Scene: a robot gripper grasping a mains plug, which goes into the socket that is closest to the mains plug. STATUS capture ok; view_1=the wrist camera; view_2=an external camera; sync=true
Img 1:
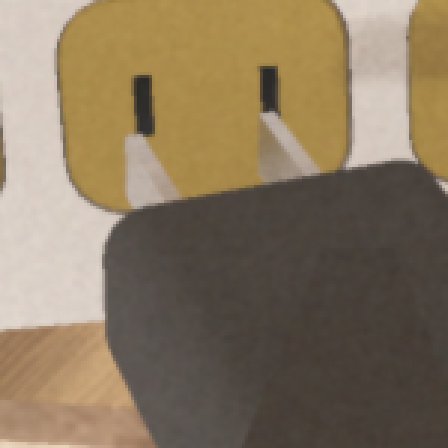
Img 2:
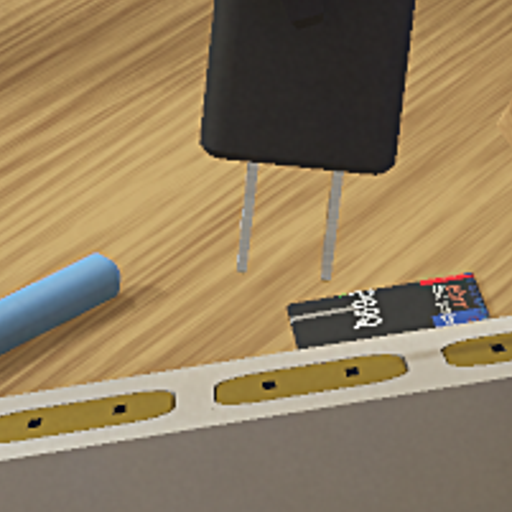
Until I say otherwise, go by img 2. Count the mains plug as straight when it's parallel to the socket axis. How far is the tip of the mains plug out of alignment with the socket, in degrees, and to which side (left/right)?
15 degrees, left
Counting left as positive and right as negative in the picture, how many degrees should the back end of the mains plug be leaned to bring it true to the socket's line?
15°
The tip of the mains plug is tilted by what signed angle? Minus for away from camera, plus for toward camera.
-7°
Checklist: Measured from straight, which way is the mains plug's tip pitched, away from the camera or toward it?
The tip is pitched 7° away from the camera.
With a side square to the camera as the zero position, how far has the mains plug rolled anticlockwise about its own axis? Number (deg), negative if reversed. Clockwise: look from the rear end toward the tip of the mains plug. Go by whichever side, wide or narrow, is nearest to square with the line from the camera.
+2
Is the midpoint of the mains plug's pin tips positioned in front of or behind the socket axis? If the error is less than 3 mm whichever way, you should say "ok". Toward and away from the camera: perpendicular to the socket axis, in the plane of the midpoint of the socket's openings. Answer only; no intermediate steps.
ok
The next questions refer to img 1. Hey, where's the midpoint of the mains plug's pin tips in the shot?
(199, 152)
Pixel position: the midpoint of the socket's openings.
(207, 101)
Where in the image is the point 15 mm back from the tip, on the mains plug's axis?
(254, 234)
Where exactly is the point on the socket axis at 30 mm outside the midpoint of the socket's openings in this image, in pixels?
(228, 229)
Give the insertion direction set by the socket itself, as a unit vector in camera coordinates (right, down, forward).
[-0.14, -0.33, 0.93]
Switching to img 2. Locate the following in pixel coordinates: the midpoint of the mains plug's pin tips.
(283, 272)
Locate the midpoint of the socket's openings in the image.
(310, 378)
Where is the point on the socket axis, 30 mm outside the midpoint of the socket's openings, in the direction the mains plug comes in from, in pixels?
(281, 185)
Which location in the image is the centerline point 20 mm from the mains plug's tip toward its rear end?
(298, 145)
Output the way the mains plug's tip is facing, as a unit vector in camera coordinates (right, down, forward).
[-0.14, 0.96, 0.22]
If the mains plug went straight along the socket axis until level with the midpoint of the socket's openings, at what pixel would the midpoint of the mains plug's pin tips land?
(299, 378)
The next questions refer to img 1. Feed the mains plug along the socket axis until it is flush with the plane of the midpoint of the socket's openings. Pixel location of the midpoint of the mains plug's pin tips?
(190, 87)
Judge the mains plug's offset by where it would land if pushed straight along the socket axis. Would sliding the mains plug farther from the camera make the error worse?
No
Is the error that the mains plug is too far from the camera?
No
